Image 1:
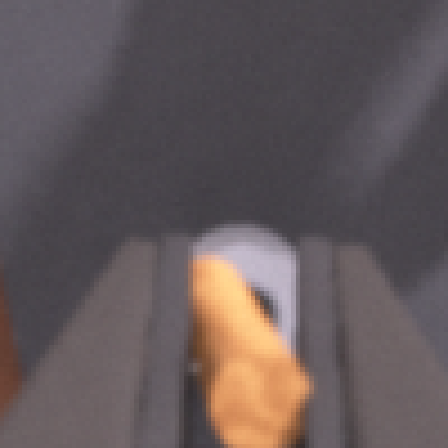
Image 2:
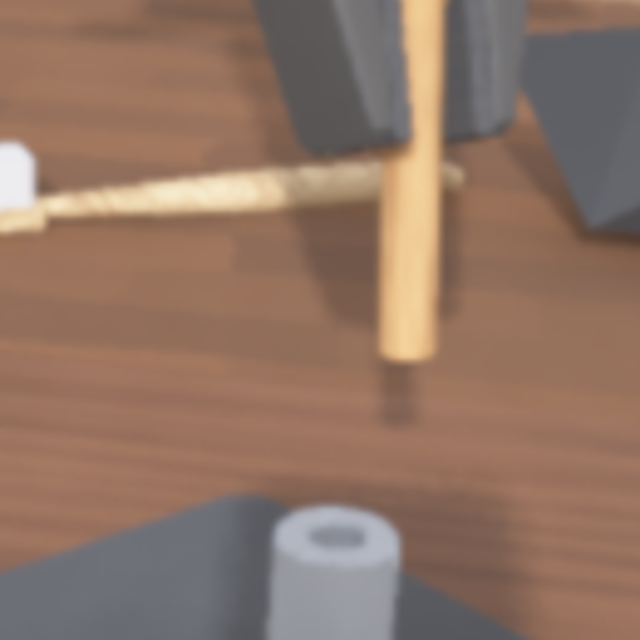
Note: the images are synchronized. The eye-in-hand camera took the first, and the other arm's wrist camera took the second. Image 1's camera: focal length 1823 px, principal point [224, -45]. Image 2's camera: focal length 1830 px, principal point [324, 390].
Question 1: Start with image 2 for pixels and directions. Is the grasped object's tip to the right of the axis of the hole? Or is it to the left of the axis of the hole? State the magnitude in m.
0.006 m right

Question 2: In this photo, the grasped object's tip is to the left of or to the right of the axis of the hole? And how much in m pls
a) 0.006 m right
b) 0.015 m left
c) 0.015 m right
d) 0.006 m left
a

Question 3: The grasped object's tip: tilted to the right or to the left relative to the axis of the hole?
right

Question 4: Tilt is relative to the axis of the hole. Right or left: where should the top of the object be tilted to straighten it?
right

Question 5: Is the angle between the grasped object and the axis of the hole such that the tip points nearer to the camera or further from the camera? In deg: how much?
2° further

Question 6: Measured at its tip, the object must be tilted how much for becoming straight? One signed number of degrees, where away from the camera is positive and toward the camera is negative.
-2°

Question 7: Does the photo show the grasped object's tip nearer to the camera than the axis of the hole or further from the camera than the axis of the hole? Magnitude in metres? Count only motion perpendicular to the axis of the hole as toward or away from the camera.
0.003 m nearer

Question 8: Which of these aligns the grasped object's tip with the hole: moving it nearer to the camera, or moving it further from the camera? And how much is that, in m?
0.003 m further
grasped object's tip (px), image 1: [207, 294]
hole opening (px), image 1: [243, 319]
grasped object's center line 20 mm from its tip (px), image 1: [228, 337]
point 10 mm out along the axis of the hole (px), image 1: [245, 338]
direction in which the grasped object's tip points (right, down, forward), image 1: [-0.08, 0.04, 1.00]
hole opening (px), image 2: [337, 534]
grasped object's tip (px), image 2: [407, 348]
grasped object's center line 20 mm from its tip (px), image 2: [410, 156]
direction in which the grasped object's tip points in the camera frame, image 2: [0.00, 0.91, 0.42]
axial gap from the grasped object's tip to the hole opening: 0.023 m
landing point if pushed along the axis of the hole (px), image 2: [390, 551]
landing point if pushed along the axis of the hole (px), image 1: [208, 257]
